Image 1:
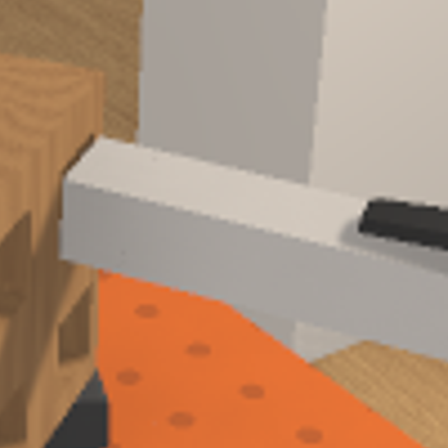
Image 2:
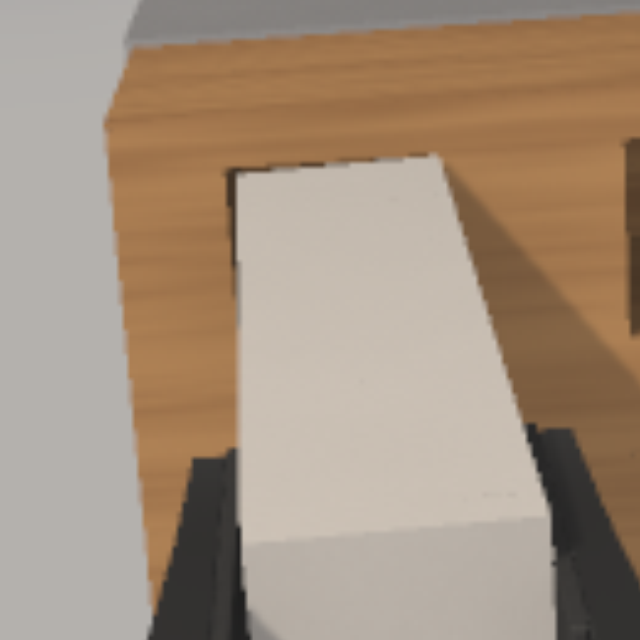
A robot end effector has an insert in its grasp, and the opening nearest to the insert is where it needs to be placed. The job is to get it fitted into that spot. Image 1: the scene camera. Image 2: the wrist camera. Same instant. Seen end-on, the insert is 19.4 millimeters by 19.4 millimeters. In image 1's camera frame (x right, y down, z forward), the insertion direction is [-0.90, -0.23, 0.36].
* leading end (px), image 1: (80, 197)
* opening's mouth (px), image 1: (76, 191)
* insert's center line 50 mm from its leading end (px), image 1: (306, 254)
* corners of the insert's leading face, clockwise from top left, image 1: (100, 136), (96, 214), (60, 258), (63, 179)
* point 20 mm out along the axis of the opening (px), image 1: (166, 209)
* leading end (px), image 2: (345, 261)
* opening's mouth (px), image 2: (332, 260)
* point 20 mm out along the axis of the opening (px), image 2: (334, 319)
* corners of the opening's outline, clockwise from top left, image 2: (224, 168), (427, 154), (438, 349), (240, 362)
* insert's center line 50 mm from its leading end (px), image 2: (374, 453)
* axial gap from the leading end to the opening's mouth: 0.8 mm
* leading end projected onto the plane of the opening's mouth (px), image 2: (345, 259)
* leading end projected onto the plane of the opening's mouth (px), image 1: (76, 196)

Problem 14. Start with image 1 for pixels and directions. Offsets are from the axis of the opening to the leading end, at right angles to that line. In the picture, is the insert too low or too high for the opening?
It's too low in the picture.

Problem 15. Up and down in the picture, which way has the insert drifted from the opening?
Down

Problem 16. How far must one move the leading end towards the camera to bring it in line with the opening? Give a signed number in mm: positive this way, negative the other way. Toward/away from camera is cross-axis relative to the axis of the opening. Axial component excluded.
0.7

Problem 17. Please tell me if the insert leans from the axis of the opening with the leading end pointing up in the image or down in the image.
up

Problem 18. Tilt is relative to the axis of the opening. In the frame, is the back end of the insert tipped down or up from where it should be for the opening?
down

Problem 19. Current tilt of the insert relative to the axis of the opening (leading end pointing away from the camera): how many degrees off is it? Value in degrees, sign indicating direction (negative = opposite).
1

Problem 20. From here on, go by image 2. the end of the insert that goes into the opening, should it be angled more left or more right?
right

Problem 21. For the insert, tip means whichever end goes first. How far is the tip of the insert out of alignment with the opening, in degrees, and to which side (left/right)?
2 degrees, left
